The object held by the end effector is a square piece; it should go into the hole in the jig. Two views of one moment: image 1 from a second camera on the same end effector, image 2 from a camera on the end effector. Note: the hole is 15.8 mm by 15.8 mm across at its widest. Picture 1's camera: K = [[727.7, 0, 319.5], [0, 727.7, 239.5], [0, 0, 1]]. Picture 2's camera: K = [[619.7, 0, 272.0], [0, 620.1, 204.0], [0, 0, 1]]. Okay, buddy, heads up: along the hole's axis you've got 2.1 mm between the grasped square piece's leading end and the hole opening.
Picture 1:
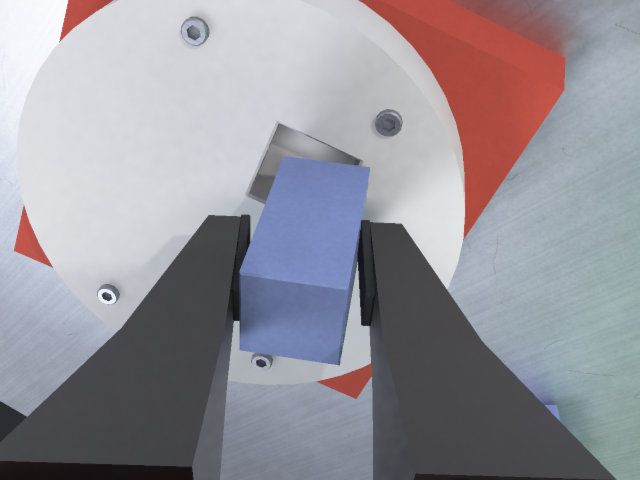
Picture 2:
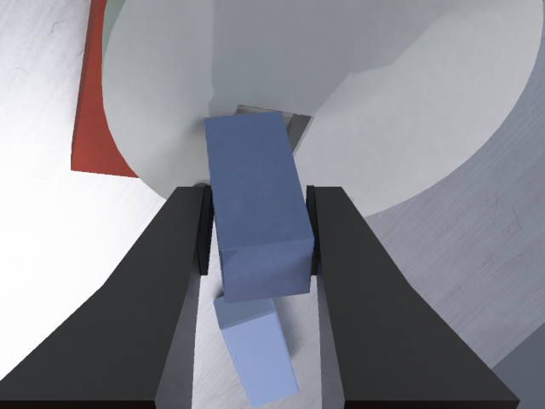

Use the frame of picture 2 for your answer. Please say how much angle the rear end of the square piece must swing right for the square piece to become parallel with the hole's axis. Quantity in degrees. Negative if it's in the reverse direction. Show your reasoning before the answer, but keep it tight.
Tip at (243, 142)
30 mm back along its center line: (264, 258)
If it were straight, that would be at (267, 263)
The difference has a component of 1.5 px left
At about 5.8 px/mm, that's 1.5 / 5.8 = 0.3 mm
Its rear end leans asin(0.3 / 30) = 1° that way, so its tip points right
Answer: 1

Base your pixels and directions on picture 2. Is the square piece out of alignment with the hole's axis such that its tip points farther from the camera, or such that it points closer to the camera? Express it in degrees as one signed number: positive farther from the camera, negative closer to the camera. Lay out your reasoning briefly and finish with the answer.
Tip at (243, 142)
30 mm back along its center line: (264, 258)
If it were straight, that would be at (267, 263)
The difference has a component of 5.4 px closer to the camera
At about 3.24 px/mm, that's 5.4 / 3.24 = 1.7 mm
Its rear end leans asin(1.7 / 30) = 3° that way, so its tip points farther from the camera
Answer: 3

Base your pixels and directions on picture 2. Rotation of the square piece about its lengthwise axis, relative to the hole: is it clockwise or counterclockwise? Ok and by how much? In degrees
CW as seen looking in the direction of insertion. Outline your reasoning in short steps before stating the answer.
Across its tip, its midline runs from (206, 146) to (280, 139)
Matched to the hole, that would run from (207, 136) to (278, 148)
So it's rolled about 19° counterclockwise
Answer: Counterclockwise, 19°

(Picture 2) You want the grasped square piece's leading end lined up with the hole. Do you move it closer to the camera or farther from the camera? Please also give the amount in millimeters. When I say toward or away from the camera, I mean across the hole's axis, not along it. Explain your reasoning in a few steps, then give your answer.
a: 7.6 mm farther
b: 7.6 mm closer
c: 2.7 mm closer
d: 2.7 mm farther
Picture 2: tip at (243, 142), hole at (263, 140)
Picture 1: tip at (324, 197), hole at (302, 178)
Let g be the gap along the axis, d the offset away from picture 2's camera, and s the offset to the right in picture 2
s ≈ -4.1 mm
In picture 2 it looks -0.5 mm out along the axis: 0.71 g + 0.7 d + 0.02 s = -0.5
In picture 1 it looks 1.8 mm out along the axis: 0.5 g - 0.8 d + 0.34 s = 1.8
Solving: g = 2.1 mm, d = -2.7 mm
Answer: d

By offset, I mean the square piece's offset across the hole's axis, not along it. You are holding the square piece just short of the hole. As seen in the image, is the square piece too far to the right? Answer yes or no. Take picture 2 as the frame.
No

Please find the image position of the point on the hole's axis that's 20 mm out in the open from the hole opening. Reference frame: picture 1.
(280, 237)

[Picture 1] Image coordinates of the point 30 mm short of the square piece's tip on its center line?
(295, 306)

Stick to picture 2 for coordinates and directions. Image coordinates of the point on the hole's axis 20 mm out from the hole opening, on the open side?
(280, 214)

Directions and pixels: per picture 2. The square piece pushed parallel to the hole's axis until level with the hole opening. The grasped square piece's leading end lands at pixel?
(242, 135)

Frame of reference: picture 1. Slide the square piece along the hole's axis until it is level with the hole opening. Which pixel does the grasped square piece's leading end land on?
(325, 192)

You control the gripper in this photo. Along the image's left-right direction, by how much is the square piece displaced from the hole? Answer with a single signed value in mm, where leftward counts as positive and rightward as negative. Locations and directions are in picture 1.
-4.8 mm

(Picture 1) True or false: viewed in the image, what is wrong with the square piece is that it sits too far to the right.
True

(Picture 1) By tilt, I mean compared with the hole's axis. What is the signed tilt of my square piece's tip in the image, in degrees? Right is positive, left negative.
-2°

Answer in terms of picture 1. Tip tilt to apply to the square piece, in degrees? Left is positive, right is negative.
-2°
